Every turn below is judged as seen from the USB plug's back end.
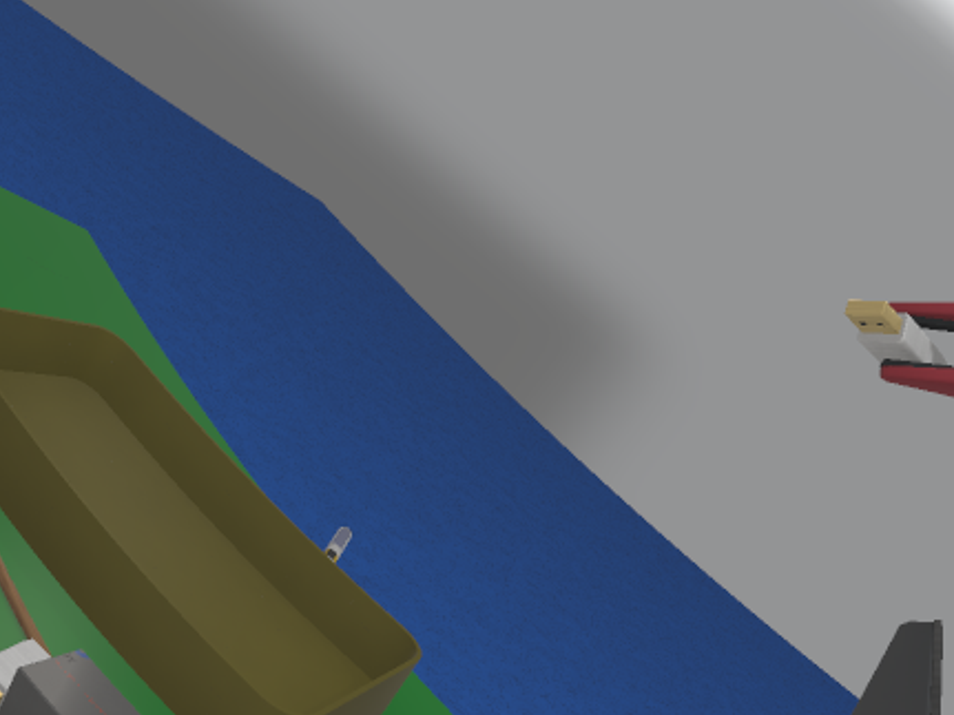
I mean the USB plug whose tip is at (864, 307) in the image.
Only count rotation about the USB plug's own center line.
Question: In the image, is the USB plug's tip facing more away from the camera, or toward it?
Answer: Toward
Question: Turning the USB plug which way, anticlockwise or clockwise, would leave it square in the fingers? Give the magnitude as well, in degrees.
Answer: 11 deg clockwise
